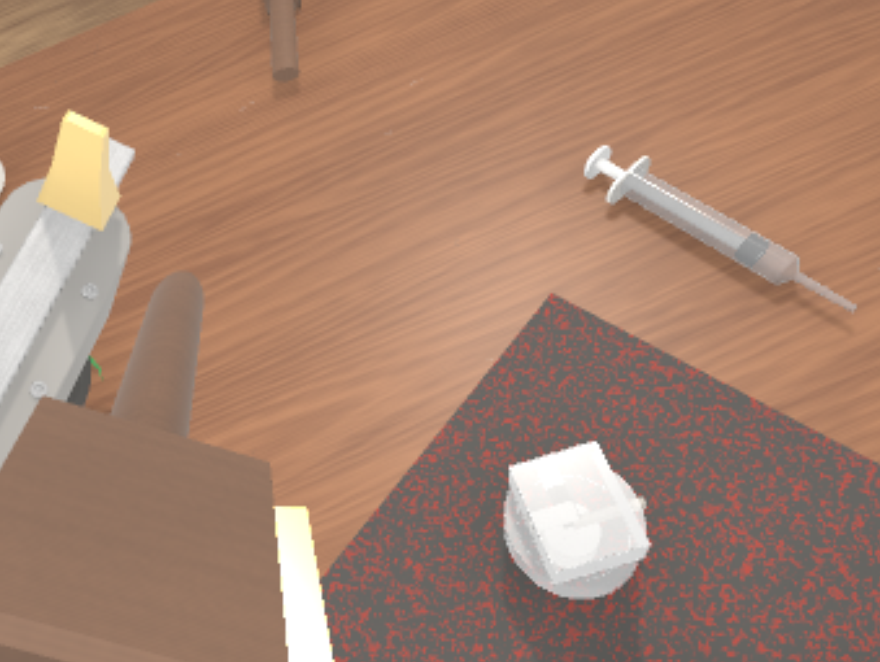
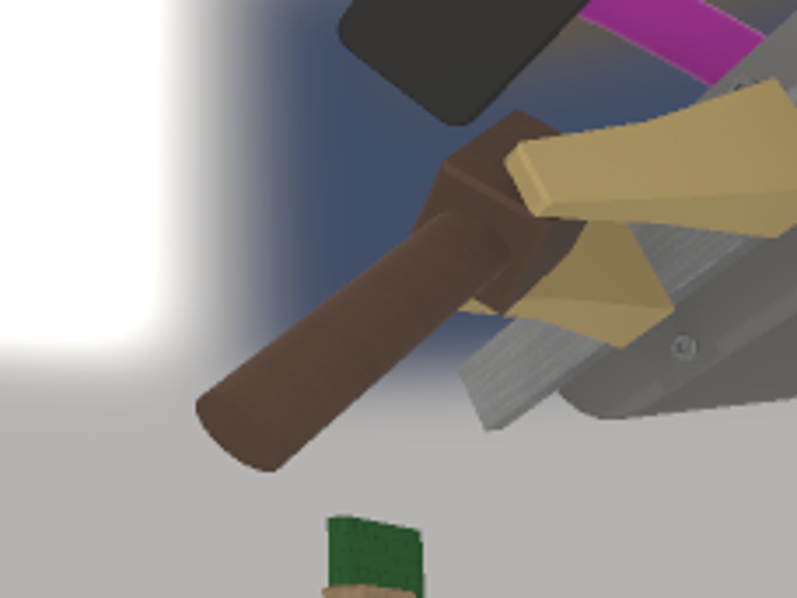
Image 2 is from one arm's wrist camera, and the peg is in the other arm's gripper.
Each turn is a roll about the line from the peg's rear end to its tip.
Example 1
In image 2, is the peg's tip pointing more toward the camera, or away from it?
toward

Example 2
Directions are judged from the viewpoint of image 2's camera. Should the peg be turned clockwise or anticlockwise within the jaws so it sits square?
clockwise

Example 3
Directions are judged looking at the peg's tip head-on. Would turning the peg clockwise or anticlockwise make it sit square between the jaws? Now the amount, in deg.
clockwise, 16°
